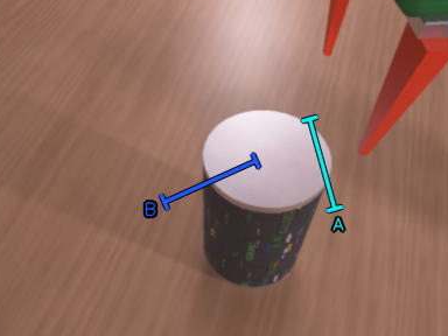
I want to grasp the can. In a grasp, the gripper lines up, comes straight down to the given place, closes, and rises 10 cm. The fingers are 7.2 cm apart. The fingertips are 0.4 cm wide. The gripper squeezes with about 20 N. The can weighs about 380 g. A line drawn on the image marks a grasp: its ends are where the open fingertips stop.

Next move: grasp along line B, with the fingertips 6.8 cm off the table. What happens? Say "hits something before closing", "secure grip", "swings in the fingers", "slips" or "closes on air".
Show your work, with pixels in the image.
Open fingertips: [164, 202] and [255, 160]
Way in: a finger hits the can at [261, 116].
Answer: hits something before closing
